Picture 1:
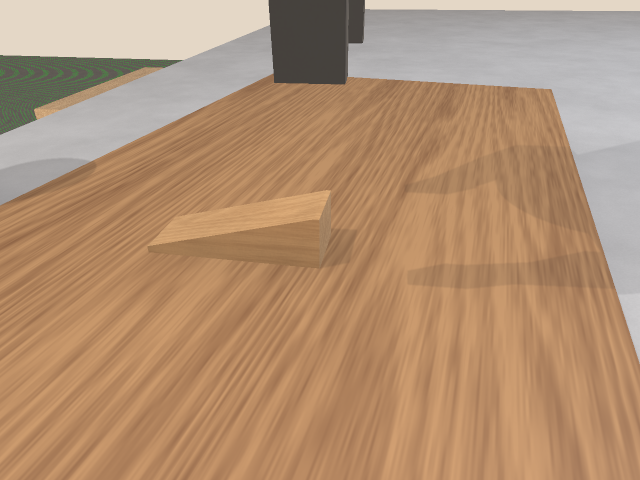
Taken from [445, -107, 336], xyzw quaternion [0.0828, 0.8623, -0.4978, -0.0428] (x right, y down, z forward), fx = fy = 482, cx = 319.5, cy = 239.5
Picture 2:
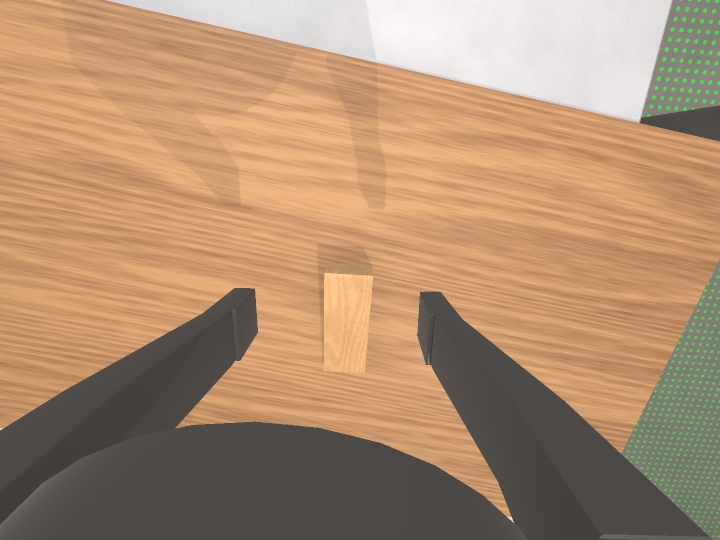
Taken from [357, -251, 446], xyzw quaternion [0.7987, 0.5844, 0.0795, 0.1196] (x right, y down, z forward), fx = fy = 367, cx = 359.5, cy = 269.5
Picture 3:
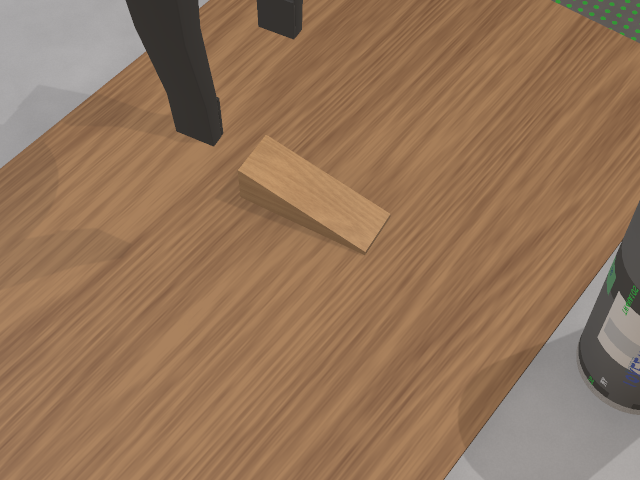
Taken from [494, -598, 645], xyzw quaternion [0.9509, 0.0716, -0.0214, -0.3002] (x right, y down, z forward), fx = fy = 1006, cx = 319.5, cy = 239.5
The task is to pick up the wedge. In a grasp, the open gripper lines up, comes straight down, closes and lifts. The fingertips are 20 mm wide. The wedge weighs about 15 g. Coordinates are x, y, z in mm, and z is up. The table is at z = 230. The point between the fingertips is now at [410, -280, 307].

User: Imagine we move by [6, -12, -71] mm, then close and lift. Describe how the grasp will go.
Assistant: It's held firmly, and lifts cleanly.
